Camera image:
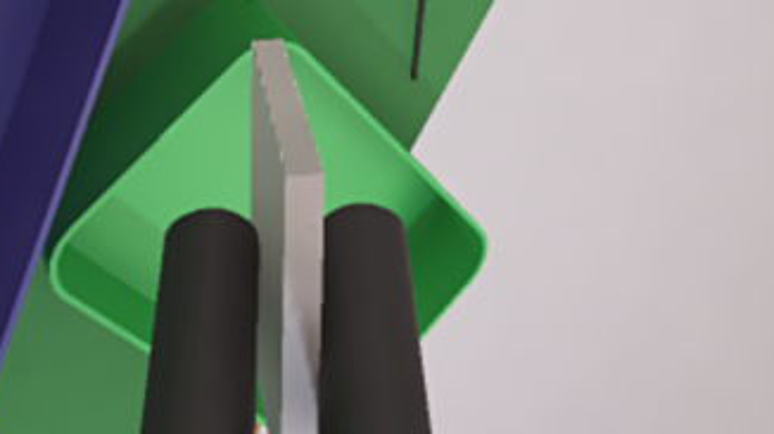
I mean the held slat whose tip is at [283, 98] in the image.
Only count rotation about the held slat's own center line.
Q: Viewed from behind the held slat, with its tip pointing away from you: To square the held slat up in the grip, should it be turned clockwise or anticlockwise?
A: Anticlockwise
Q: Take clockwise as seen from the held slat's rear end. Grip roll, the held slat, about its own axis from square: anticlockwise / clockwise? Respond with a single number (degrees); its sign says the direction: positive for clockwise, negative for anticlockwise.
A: 8.7
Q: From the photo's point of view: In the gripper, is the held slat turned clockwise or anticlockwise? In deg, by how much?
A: 8.7° anticlockwise
